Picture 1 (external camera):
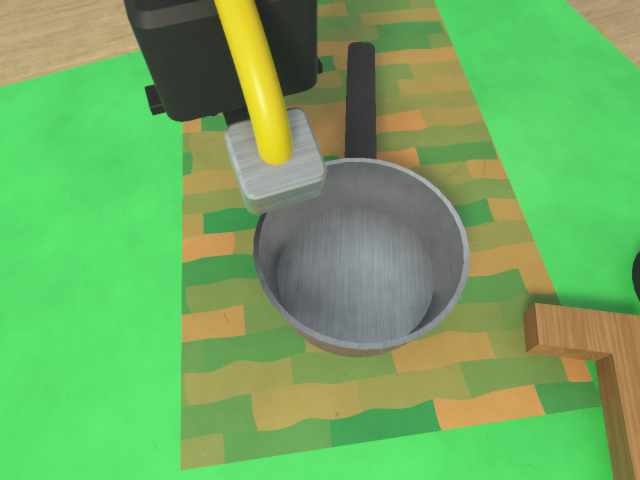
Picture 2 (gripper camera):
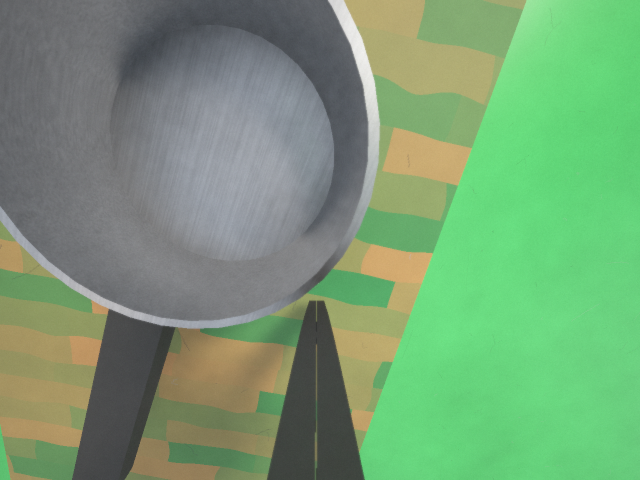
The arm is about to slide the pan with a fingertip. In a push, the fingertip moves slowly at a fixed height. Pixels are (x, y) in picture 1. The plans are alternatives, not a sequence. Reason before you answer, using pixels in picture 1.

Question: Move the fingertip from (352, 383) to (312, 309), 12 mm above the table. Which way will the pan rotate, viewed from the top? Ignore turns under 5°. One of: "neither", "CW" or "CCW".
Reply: Center of mass: (357, 251)
Looking along the push, its line passes 45 mm left of the center of mass.
Pushing on the left turns it clockwise.
Answer: CW

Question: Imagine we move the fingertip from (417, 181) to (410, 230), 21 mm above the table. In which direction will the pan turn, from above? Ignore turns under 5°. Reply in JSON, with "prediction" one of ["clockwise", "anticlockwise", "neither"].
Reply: Center of mass: (357, 251)
Looking along the push, its line passes 33 mm left of the center of mass.
Pushing on the left turns it clockwise.
Answer: {"prediction": "clockwise"}
